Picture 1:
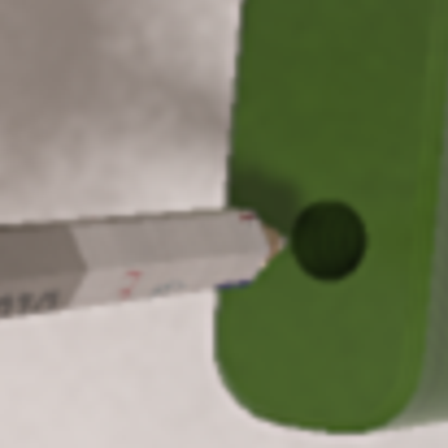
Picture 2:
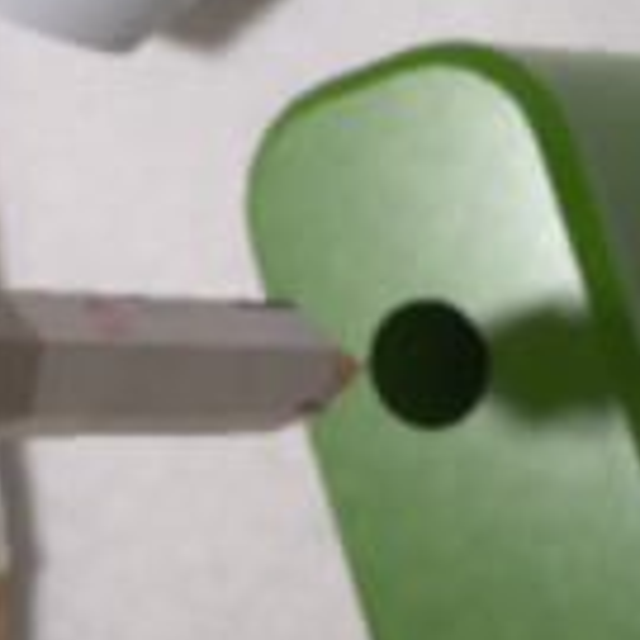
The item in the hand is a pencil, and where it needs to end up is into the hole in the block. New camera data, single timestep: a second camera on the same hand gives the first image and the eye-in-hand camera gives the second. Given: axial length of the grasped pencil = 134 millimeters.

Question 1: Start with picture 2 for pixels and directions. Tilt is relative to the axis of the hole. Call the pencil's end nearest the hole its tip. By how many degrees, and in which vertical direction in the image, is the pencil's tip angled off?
3° down
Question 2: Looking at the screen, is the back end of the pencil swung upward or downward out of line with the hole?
upward
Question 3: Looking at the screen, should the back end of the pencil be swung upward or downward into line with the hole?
downward
